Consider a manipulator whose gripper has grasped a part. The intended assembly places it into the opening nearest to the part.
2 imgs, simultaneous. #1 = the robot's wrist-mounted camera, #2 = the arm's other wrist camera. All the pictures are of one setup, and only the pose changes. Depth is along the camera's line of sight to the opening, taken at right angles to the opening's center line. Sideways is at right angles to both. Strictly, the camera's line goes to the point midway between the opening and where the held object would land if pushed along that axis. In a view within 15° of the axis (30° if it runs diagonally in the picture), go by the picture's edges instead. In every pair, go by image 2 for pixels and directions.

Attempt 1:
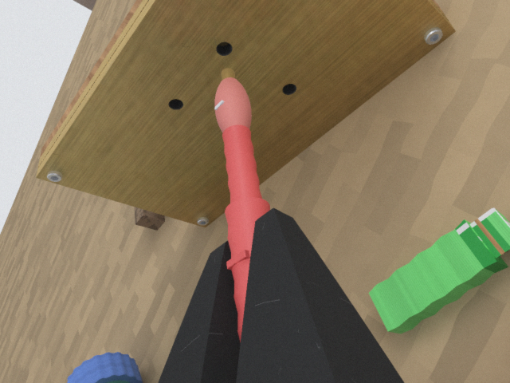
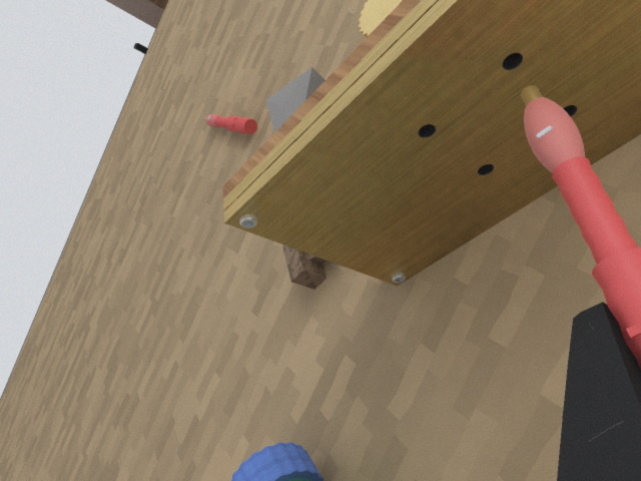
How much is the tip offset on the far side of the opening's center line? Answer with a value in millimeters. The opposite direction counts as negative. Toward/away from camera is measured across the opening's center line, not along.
0
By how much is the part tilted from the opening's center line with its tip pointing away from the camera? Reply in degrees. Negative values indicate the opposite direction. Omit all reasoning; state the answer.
0
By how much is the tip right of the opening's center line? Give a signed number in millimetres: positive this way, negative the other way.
0
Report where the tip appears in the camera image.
[528, 91]
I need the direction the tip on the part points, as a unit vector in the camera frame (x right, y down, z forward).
[-0.13, -0.81, 0.57]

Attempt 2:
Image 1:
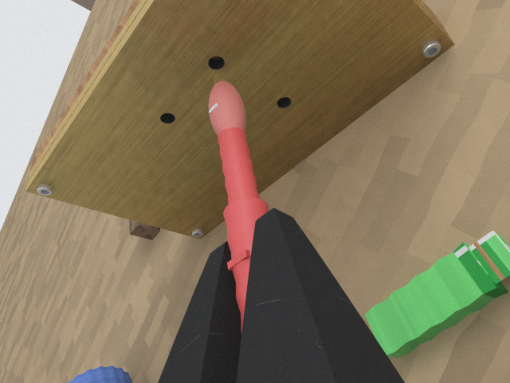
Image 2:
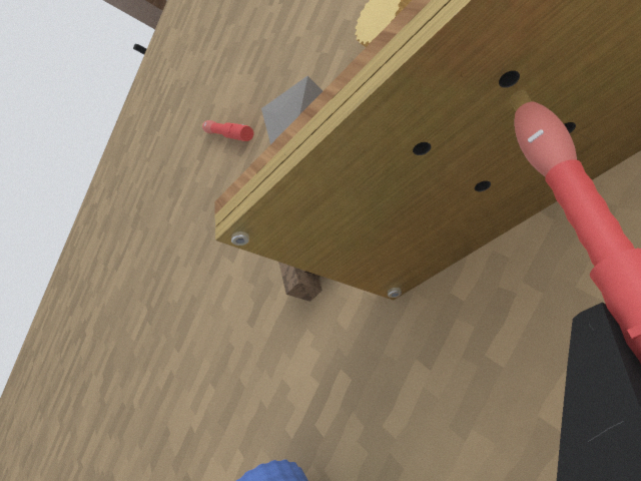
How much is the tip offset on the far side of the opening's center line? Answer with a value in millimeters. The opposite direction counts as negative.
1
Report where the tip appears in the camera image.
[518, 96]
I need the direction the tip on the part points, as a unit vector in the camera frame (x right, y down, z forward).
[-0.17, -0.80, 0.58]
